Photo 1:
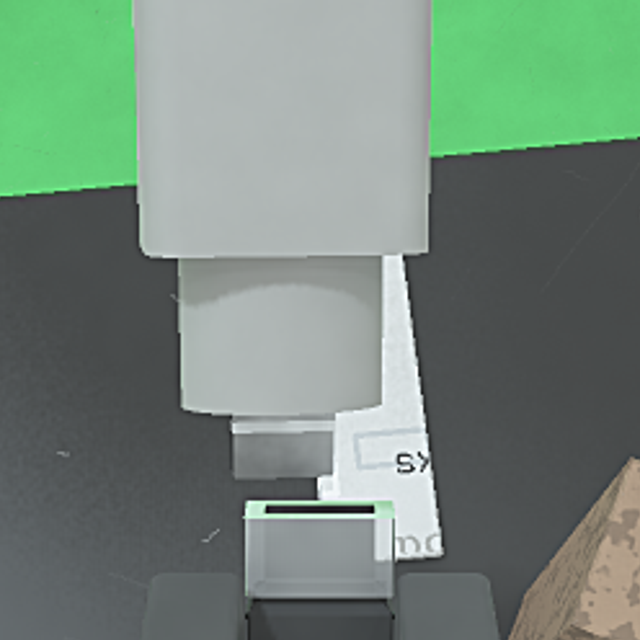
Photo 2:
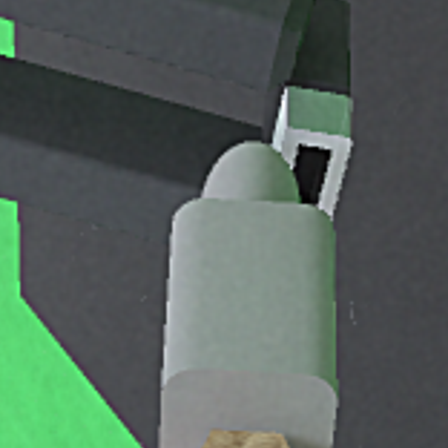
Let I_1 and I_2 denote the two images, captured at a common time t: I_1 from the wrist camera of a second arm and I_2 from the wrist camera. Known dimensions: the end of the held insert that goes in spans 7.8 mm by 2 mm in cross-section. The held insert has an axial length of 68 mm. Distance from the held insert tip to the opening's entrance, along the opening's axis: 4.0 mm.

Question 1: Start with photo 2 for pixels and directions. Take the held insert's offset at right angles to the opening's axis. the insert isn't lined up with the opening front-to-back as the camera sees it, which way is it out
forward, toward the camera
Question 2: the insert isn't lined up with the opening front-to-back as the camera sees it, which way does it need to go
back, away from the camera
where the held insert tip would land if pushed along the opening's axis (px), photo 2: [251, 151]
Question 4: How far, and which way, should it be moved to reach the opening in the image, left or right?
5 mm right
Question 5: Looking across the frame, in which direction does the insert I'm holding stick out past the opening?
To the left.
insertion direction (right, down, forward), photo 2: [0.03, -0.74, 0.67]
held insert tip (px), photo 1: [282, 475]
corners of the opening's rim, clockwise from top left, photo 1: [265, 504], [374, 504], [375, 513], [264, 513]
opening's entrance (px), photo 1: [319, 509]
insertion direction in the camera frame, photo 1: [0.00, 0.95, 0.32]
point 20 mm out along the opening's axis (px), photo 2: [306, 330]
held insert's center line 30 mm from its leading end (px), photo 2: [244, 407]
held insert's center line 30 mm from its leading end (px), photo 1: [280, 64]
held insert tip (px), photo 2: [250, 178]
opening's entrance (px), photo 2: [305, 187]
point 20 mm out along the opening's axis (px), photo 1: [319, 255]
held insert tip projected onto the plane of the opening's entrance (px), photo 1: [283, 525]
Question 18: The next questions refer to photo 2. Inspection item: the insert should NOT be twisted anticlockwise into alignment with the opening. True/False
True
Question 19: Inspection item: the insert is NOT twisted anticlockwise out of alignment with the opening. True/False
False
